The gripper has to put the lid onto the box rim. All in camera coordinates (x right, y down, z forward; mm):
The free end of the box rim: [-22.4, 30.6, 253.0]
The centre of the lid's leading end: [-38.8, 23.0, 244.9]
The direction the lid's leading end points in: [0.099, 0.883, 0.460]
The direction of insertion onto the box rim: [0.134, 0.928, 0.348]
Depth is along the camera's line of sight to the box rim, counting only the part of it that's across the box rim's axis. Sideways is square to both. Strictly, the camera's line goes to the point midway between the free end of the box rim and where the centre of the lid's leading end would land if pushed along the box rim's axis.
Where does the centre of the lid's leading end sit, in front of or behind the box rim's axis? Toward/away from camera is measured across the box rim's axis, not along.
in front
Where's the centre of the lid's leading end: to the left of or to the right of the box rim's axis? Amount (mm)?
15.6 mm left
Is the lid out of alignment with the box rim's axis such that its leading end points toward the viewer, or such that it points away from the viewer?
away
